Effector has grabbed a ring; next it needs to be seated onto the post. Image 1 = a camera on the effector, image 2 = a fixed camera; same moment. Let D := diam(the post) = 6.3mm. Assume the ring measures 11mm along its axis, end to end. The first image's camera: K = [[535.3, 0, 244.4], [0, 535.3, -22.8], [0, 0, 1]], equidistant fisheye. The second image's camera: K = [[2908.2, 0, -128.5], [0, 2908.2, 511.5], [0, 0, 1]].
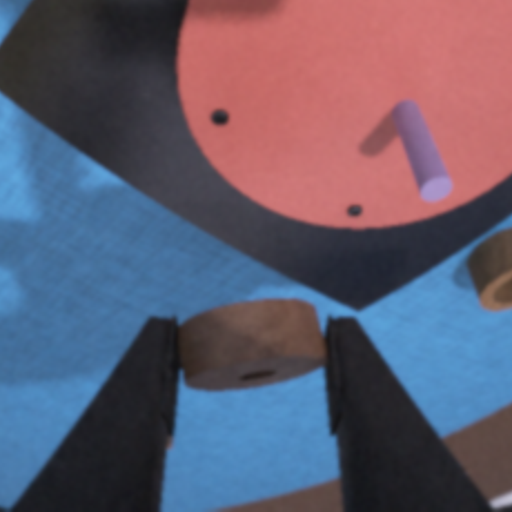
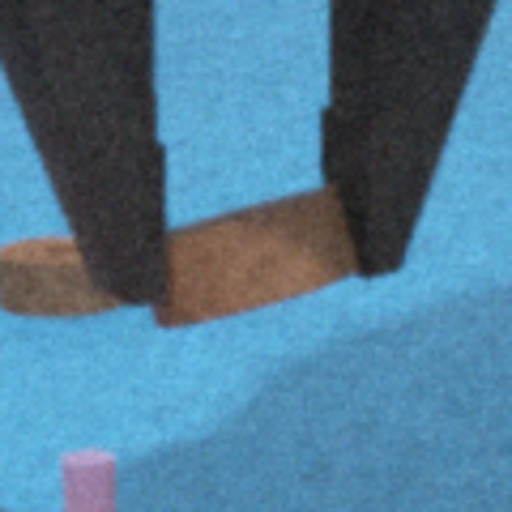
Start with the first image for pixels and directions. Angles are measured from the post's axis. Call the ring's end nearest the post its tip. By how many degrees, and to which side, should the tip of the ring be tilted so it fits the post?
7° to the right
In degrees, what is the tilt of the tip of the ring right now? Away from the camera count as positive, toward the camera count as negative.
-15°
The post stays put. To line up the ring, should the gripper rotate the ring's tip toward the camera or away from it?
Rotate the tip 15° away from the camera.
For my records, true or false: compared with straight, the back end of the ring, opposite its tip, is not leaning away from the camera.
False
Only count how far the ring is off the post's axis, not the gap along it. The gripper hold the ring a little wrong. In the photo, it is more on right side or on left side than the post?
Left side
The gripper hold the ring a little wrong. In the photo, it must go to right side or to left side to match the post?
Right side
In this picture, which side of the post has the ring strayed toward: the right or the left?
It has strayed toward the left.
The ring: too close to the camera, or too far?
Too far
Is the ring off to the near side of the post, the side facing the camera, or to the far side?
far
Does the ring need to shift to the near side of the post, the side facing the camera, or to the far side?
near
